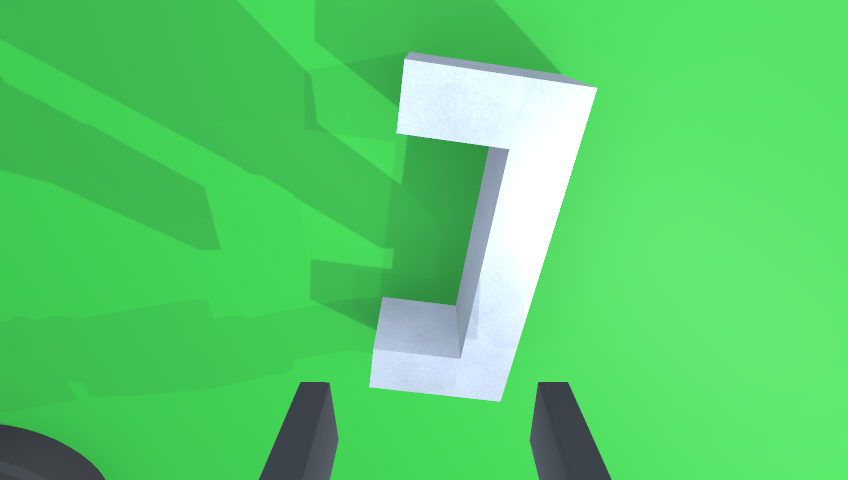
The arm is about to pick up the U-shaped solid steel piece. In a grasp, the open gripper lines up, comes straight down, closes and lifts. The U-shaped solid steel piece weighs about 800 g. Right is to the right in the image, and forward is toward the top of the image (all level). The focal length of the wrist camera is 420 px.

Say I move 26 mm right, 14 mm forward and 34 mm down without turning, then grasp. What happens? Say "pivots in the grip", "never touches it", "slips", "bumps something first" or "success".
success

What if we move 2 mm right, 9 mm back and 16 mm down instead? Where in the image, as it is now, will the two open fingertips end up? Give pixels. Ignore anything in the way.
(351, 391) and (524, 391)
